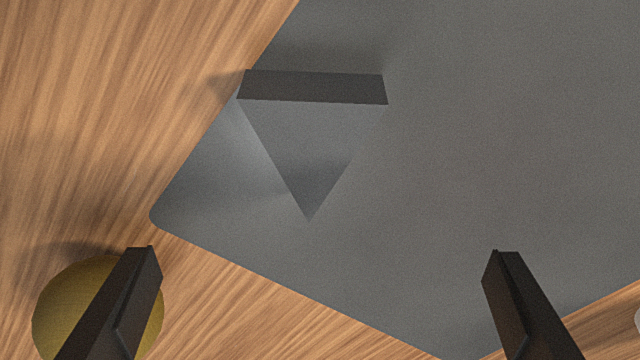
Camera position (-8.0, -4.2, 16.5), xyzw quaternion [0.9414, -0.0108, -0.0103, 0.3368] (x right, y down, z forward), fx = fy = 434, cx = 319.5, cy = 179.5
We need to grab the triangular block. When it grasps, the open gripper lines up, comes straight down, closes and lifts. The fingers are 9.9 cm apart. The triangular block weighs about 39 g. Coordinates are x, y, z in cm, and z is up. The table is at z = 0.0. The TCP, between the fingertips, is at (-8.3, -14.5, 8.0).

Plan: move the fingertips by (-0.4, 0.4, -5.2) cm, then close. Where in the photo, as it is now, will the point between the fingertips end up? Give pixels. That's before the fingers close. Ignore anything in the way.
(313, 153)

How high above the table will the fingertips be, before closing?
2.8 cm

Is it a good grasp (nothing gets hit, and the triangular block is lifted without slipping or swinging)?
No

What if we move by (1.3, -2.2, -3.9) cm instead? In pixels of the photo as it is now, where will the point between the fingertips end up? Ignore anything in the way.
(356, 223)

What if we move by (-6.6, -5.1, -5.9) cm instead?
(189, 237)

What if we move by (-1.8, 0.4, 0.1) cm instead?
(260, 256)

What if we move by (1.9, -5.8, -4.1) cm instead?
(367, 276)
